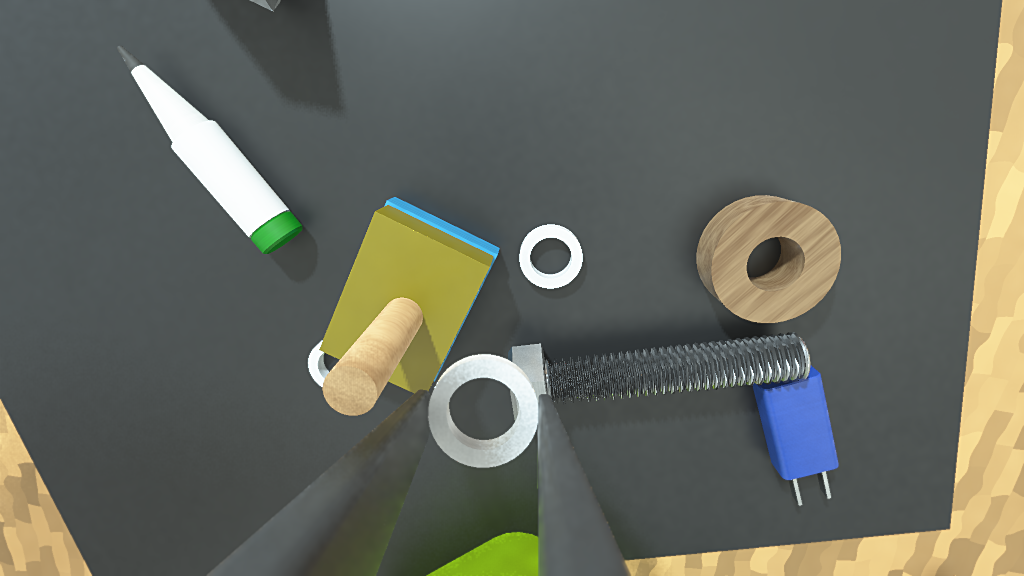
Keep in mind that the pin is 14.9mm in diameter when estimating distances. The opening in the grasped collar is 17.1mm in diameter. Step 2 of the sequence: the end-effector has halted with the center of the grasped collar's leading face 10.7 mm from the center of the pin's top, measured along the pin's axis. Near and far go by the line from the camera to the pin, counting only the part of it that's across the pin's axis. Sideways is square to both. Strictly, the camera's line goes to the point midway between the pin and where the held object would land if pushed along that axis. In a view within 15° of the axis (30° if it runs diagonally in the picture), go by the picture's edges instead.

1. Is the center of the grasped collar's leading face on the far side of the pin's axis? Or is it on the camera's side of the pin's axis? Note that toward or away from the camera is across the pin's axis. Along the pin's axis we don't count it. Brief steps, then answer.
Leading end at (484, 405), pin at (349, 391)
Gap along the axis ≈ 10.7 mm
Pushed straight on, it lands at (488, 385)
Its miss has a component of 60.4 px towards the camera
Scale that way ≈ 3.32 px/mm
Offset = 60.4 / 3.32 = 18.2 mm
Answer: camera's side
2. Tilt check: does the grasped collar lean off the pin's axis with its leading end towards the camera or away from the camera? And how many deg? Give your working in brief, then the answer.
If it were straight, the grasped collar would be seen about 31° from end-on
It's seen about 17° from end-on
Its rear end leans 31 - 17 = 14° towards the camera, so its leading end points away from the camera
Answer: 14 deg away
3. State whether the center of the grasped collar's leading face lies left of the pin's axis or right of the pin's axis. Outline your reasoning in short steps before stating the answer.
Leading end at (484, 405), pin at (349, 391)
Gap along the axis ≈ 10.7 mm
Pushed straight on, it lands at (488, 385)
Its miss has a component of 123.2 px right
Scale that way ≈ 3.76 px/mm
Offset = 123.2 / 3.76 = 32.8 mm
Answer: right
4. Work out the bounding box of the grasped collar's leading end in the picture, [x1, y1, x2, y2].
[431, 354, 536, 456]
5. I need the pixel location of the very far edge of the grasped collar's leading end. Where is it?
(462, 452)
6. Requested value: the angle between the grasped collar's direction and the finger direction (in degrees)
8
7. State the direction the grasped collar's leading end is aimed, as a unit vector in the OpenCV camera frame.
[-0.03, -0.07, 1.00]
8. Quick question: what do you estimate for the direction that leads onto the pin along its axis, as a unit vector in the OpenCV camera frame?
[0.05, -0.30, 0.95]
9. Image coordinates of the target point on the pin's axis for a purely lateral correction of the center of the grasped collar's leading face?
(334, 412)
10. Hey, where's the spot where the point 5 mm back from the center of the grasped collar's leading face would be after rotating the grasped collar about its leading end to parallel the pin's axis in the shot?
(482, 416)
